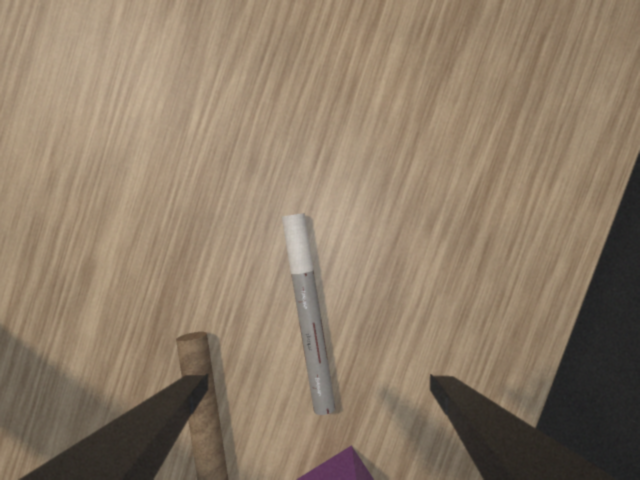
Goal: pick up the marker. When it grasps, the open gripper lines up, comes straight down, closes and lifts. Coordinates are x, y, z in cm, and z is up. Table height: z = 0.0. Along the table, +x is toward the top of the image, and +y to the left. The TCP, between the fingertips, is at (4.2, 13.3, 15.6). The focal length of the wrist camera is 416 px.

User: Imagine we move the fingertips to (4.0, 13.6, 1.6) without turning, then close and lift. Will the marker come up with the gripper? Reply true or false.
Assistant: false

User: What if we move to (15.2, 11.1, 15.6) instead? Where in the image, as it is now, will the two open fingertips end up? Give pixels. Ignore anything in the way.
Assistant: (270, 51) and (502, 52)

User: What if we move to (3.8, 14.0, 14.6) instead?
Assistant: (195, 379) and (401, 379)
